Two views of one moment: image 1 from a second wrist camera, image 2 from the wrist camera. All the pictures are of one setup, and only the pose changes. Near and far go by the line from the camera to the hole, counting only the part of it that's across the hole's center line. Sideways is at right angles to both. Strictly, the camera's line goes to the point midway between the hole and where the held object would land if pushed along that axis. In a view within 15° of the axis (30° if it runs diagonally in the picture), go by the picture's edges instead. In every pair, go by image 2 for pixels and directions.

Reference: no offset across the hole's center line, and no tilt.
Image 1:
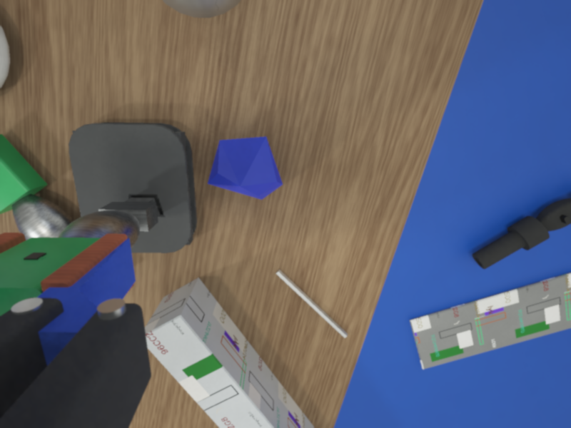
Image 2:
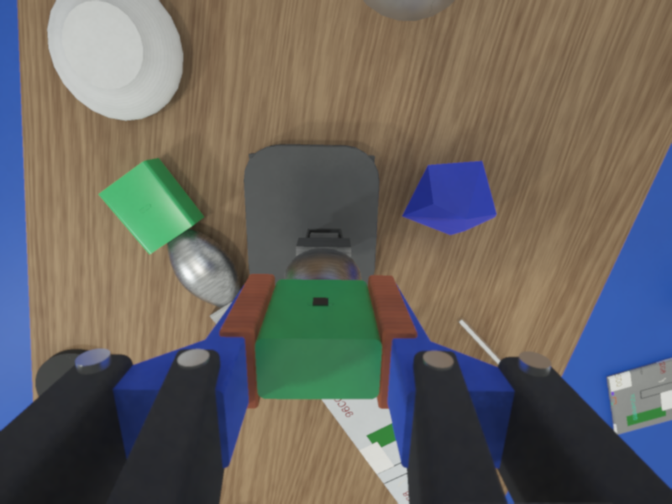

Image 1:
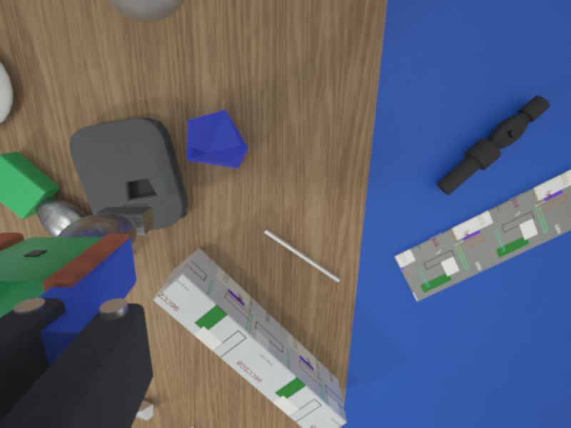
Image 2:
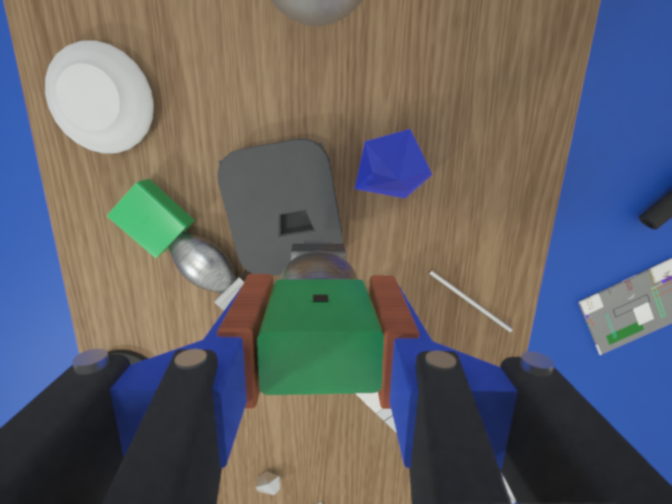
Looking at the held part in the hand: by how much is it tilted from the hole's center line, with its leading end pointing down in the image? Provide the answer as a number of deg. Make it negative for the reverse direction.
3
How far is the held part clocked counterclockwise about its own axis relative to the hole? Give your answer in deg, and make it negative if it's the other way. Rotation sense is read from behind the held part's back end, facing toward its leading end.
-11
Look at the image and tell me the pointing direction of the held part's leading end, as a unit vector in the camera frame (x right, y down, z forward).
[-0.05, -0.27, 0.96]

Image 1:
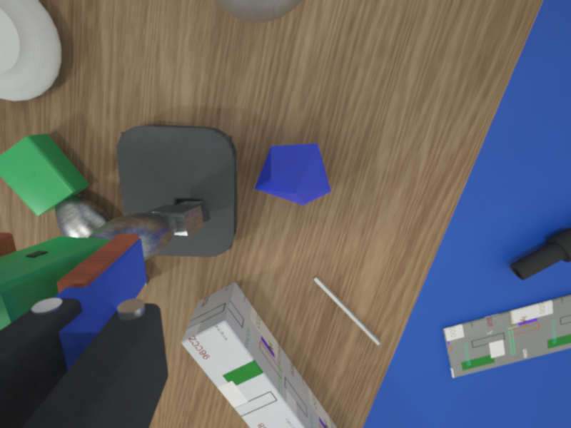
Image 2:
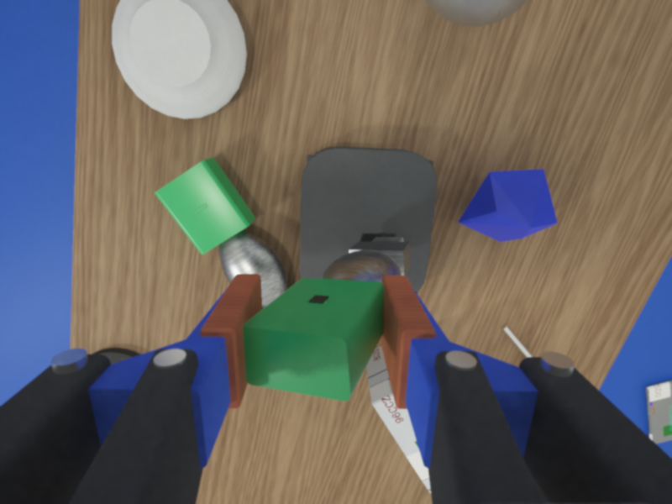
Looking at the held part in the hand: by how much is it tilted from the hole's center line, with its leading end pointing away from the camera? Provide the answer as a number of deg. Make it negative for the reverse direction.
10
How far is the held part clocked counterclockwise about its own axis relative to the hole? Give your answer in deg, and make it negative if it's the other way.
8
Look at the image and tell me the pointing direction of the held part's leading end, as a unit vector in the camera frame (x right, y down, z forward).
[0.36, -0.28, 0.89]
